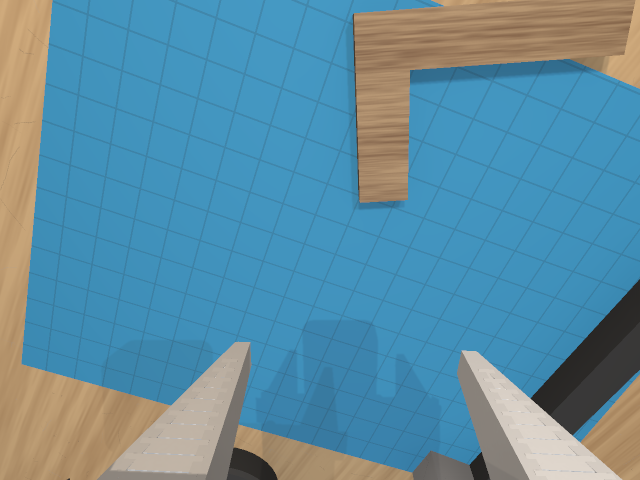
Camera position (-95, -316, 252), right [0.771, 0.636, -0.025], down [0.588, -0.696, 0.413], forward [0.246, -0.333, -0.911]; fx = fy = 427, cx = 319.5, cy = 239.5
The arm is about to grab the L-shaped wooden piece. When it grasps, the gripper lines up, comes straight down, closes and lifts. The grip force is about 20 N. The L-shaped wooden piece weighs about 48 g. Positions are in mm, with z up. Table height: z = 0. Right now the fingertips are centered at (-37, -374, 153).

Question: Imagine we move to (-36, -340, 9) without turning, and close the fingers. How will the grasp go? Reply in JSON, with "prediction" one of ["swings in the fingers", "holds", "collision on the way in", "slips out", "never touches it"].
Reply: {"prediction": "holds"}
